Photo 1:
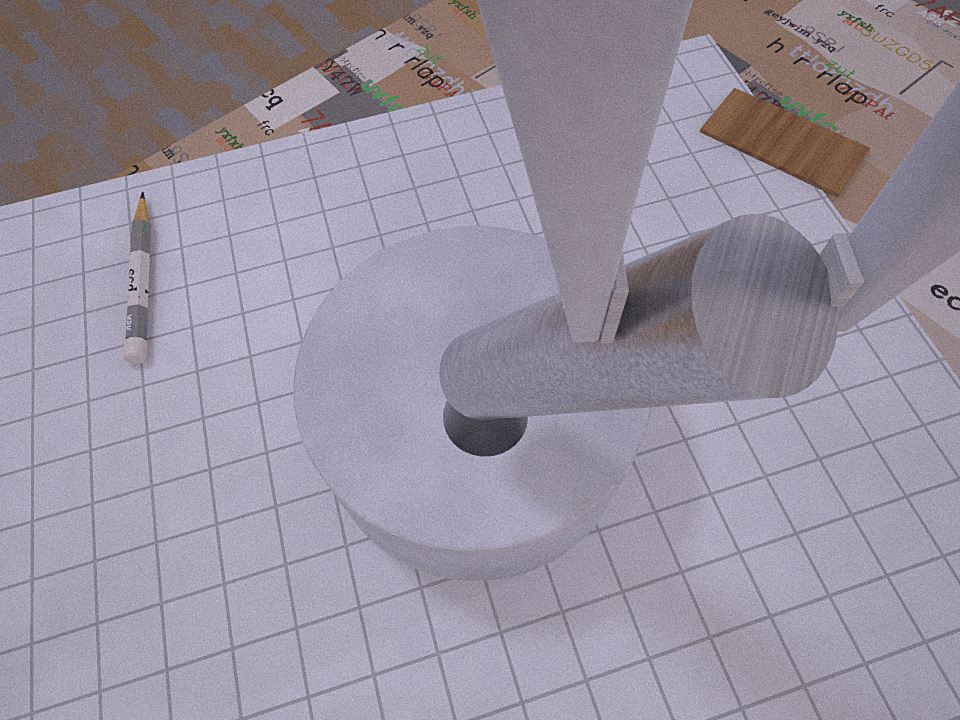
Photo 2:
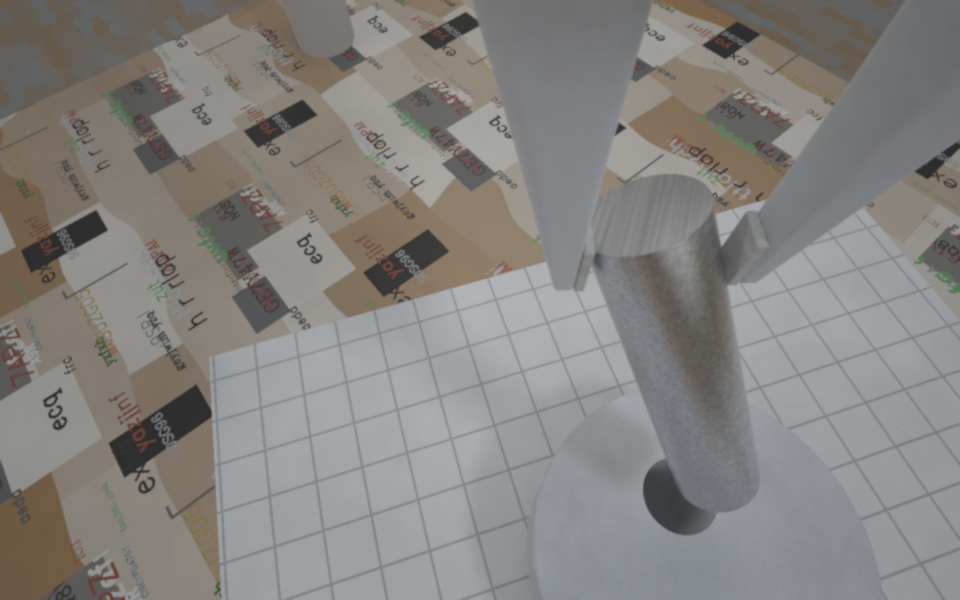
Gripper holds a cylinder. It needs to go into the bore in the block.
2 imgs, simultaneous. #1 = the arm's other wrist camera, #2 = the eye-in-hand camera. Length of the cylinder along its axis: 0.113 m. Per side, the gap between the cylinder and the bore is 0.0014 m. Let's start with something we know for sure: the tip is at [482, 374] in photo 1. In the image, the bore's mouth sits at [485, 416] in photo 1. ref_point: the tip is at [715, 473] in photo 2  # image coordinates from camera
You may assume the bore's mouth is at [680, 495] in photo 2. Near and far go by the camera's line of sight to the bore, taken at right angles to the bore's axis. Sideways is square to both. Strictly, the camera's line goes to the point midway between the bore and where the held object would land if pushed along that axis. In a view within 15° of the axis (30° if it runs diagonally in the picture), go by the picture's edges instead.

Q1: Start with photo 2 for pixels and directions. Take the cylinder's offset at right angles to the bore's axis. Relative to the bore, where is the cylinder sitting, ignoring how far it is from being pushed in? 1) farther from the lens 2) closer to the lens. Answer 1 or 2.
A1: 1

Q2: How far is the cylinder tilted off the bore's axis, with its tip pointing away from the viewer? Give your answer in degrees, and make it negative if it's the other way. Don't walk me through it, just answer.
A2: +16
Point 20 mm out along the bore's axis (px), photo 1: [484, 392]
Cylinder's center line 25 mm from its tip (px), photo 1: [517, 365]
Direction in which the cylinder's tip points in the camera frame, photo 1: [-0.36, 0.12, 0.93]
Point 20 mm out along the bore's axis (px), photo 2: [697, 488]
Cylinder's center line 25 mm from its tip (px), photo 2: [704, 434]
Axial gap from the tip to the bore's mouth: 38 mm
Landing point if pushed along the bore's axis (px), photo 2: [679, 488]
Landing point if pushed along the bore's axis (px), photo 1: [484, 422]

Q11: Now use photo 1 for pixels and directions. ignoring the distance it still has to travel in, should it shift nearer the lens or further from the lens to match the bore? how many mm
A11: further from the lens, 3 mm

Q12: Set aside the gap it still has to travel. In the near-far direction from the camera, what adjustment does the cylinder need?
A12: Move it farther from the camera.
